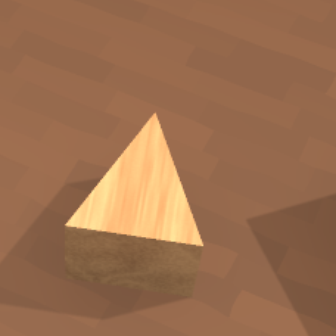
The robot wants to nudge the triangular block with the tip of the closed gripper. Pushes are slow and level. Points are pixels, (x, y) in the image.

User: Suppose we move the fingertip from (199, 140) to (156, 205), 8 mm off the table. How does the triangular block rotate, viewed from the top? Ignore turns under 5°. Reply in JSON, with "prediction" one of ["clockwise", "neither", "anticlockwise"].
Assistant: {"prediction": "anticlockwise"}
